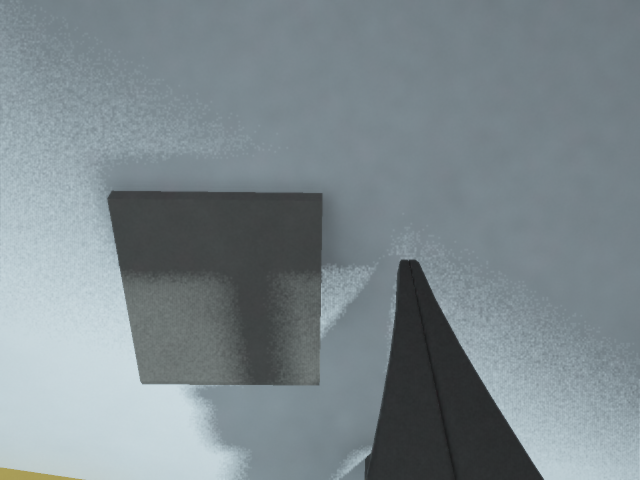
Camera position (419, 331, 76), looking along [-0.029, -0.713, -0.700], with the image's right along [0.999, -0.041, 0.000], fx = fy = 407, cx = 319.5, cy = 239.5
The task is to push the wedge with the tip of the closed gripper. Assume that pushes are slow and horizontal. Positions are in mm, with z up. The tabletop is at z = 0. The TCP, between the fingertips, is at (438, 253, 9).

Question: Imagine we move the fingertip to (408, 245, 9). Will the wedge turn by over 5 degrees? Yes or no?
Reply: No

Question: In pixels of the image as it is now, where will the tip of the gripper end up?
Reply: (294, 288)

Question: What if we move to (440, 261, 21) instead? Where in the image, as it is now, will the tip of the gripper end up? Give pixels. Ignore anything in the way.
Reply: (430, 280)

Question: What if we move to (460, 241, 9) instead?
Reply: (486, 290)
